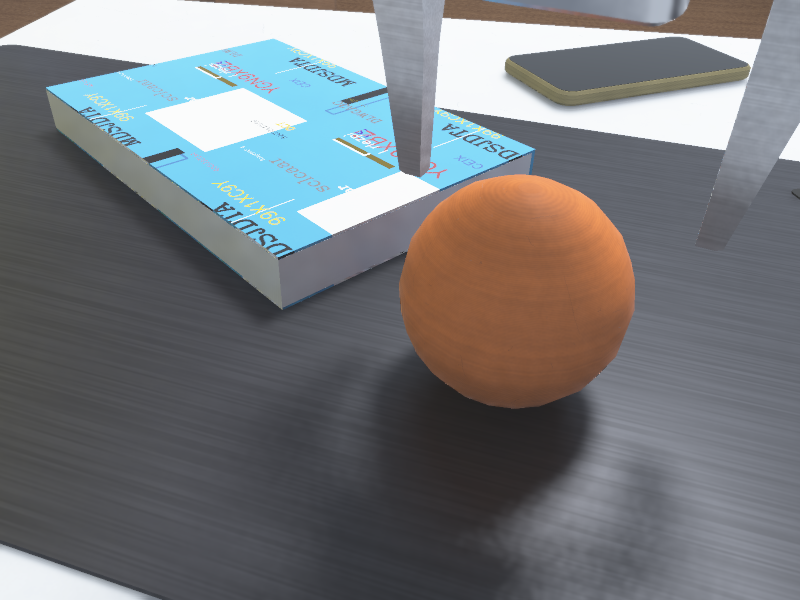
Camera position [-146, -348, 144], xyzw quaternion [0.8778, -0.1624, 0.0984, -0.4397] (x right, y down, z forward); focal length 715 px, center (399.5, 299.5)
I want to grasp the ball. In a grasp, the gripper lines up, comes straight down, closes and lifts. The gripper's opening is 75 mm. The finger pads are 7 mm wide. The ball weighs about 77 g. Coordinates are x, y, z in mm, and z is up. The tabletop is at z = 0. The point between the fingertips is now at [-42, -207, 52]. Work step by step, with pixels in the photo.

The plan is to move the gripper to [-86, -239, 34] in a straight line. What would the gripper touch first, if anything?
Path of the gripper's tip: [551, 205] to [447, 366]
Height above the table: 52 mm to 34 mm
Nothing is in the way.
Answer: Nothing
